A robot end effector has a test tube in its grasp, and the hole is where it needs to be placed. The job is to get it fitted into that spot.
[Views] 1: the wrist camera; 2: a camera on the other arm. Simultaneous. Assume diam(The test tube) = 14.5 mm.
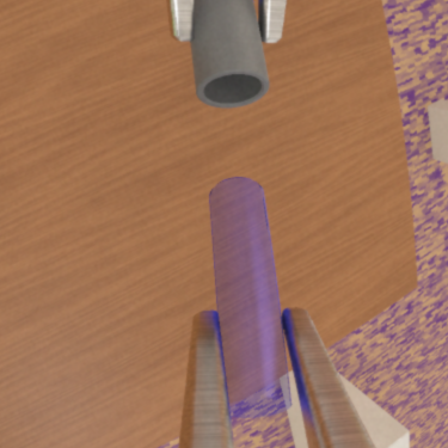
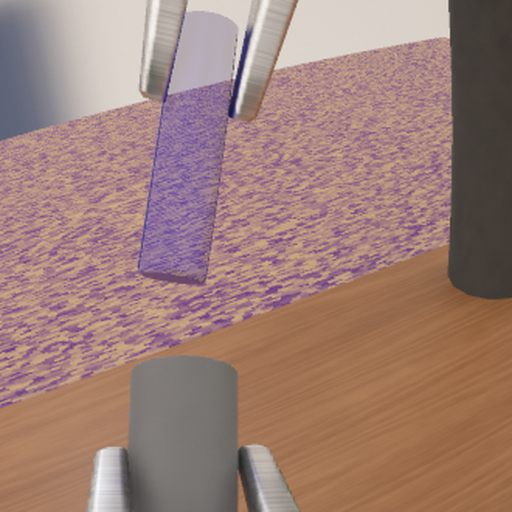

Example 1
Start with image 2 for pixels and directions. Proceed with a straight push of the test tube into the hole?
No. Tilt the test tube's rear end 8° left and 18° away from the camera, pivoting on its leading end. Shift the test tube 2.7 mm right and 11.6 mm toward the camera. Then slide it straight in.
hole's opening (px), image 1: (233, 90)
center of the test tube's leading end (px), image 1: (236, 193)
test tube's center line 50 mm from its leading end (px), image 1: (254, 374)
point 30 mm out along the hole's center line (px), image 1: (247, 199)
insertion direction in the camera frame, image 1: [-0.07, -0.95, 0.31]
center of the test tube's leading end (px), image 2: (171, 278)
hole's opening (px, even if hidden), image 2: (184, 372)
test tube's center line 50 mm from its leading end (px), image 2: (202, 56)
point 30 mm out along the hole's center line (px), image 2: (184, 224)
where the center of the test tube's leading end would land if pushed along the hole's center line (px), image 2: (169, 390)
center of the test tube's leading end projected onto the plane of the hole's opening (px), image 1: (225, 112)
